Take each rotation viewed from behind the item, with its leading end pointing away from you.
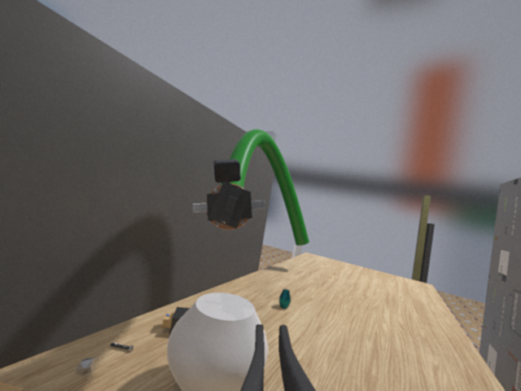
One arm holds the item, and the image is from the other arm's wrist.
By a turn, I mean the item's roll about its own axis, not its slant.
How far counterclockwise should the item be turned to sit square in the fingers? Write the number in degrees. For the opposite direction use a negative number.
-24

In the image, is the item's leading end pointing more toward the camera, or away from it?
Toward

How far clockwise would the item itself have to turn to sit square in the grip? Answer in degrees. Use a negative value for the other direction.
24
